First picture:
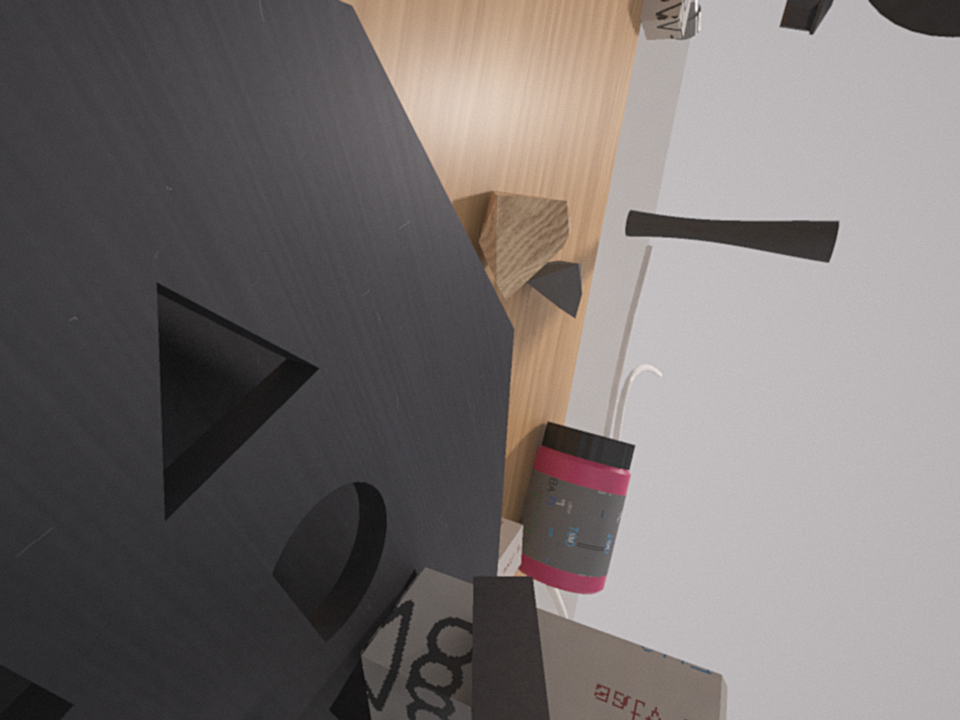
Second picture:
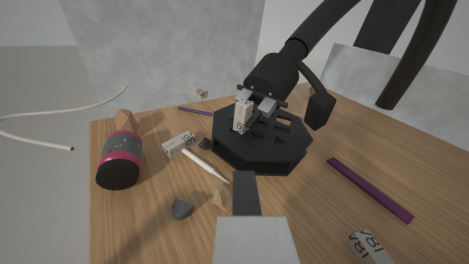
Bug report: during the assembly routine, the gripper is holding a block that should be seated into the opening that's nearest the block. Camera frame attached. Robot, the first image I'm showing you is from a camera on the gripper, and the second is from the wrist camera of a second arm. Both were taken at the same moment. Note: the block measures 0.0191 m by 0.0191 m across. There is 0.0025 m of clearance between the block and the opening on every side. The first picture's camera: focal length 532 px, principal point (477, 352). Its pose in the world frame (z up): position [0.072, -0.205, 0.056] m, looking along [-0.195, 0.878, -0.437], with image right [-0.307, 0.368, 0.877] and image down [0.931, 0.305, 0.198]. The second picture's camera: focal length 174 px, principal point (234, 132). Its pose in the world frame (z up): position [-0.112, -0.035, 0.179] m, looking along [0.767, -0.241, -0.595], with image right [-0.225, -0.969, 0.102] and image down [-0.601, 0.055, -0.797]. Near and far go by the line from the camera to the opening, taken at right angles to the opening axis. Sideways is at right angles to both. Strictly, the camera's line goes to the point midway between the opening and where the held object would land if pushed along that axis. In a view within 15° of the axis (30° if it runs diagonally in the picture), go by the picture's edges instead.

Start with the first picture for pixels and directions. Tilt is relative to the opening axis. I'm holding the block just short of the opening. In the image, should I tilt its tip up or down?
Up
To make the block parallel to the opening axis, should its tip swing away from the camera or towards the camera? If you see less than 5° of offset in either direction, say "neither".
neither
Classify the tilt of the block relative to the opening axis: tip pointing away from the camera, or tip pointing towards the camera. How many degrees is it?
0°
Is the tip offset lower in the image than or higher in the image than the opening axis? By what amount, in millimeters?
Higher, 2.4 mm
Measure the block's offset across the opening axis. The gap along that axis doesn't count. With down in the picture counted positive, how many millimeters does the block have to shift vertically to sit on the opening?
2.4 mm
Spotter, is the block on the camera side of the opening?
Yes
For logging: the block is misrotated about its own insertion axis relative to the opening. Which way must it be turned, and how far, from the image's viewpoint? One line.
counterclockwise 17 degrees
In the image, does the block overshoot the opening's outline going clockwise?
Yes.
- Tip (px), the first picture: (396, 645)
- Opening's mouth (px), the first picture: (393, 661)
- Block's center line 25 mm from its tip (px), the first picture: (532, 705)
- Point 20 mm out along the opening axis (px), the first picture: (493, 717)
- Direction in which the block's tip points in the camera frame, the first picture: [-0.90, -0.15, 0.40]
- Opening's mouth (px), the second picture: (238, 128)
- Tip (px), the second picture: (240, 129)
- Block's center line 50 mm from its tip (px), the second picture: (244, 103)
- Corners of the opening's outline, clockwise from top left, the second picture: (234, 123), (247, 127), (243, 134), (229, 130)
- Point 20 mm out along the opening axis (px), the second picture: (240, 118)
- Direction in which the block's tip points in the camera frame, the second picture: [-0.09, 0.76, 0.65]
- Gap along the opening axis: 0.9 mm
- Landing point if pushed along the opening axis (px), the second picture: (240, 130)
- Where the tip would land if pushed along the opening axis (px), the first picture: (392, 643)
